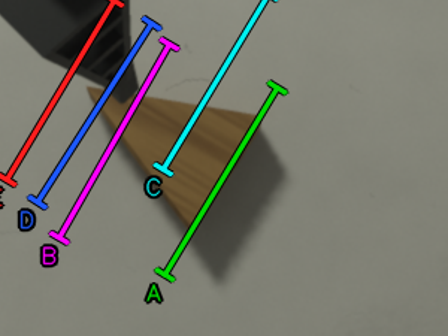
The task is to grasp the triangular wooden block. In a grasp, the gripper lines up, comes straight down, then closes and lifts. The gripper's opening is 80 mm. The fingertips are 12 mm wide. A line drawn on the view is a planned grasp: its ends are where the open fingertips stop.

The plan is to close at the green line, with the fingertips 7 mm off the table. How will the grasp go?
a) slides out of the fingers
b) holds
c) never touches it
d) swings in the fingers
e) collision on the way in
b
